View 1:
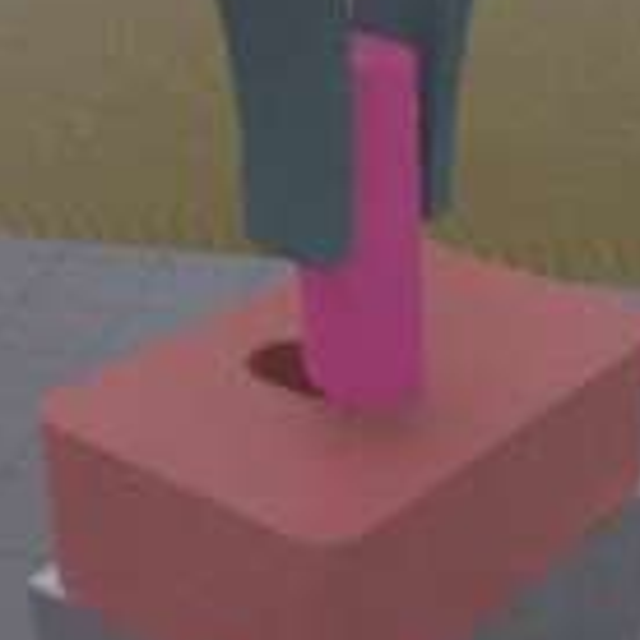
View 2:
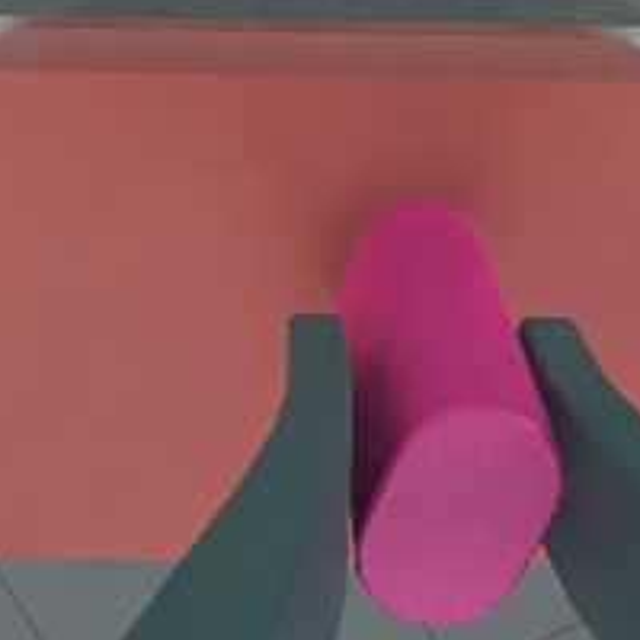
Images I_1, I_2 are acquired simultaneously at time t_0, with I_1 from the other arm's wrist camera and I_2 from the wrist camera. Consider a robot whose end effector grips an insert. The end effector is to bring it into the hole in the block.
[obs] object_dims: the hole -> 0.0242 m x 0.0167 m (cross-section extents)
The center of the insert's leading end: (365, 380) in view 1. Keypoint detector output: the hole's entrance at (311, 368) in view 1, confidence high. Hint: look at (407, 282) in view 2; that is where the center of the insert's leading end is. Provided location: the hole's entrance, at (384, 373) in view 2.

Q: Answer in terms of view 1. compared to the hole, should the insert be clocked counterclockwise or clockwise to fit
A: counterclockwise
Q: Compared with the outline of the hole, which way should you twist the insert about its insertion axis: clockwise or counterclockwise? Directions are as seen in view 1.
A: Twist it counterclockwise.
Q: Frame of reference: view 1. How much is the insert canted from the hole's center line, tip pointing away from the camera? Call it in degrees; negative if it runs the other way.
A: -3
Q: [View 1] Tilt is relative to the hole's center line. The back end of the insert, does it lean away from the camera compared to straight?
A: Yes
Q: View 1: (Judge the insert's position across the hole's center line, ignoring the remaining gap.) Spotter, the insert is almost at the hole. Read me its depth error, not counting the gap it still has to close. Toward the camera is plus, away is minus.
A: +10 mm
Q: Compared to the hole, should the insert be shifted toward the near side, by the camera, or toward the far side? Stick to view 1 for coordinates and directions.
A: Toward the far side, 10 mm.
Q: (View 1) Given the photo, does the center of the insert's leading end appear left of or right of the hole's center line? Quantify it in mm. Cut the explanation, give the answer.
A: Right, 9 mm
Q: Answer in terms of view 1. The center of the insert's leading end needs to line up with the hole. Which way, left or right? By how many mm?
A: Left, 9 mm
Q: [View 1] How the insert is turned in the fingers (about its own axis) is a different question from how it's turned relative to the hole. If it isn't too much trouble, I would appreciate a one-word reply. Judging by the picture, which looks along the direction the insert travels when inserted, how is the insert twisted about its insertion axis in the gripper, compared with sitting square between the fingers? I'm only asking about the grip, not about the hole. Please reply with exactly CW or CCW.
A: CW
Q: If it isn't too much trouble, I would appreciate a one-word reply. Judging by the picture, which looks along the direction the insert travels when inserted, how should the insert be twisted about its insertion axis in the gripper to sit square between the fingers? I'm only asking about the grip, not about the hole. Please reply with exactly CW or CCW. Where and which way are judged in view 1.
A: CCW
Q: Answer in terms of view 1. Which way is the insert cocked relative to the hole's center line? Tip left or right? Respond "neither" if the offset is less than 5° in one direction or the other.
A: neither
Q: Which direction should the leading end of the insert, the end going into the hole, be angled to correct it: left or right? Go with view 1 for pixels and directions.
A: left
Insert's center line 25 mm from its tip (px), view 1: (356, 233)
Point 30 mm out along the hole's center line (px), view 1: (310, 201)
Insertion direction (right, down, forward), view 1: [-0.01, 0.83, 0.56]
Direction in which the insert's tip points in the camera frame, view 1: [0.06, 0.86, 0.51]
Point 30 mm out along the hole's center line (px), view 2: (405, 479)
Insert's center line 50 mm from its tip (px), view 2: (455, 502)
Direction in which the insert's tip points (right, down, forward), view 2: [-0.01, -0.34, 0.94]
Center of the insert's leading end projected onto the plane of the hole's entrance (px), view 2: (405, 274)
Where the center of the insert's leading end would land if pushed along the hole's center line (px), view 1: (365, 397)
